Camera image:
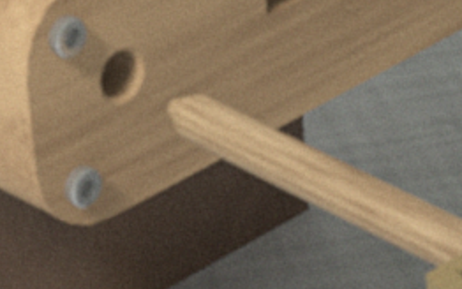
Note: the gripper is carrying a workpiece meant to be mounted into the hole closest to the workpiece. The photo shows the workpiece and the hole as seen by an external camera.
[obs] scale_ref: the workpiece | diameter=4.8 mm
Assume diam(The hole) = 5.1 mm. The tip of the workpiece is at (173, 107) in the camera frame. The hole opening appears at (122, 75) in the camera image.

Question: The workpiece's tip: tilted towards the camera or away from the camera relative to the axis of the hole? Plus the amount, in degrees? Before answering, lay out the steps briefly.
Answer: Tip at (173, 107)
30 mm back along its center line: (410, 223)
If it were straight, that would be at (405, 206)
The difference has a component of 12.7 px away from the camera
At about 6.56 px/mm, that's 12.7 / 6.56 = 1.9 mm
Its tail end leans asin(1.9 / 30) = 4° that way, so its tip points towards the camera
Answer: 4 degrees towards

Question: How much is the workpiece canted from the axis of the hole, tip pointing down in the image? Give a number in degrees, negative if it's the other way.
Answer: -2
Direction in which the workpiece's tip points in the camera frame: [-0.62, -0.28, 0.73]
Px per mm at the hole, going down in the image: 9.7
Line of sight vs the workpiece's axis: 53 degrees
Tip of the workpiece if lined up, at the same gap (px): (174, 98)
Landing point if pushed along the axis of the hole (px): (121, 84)
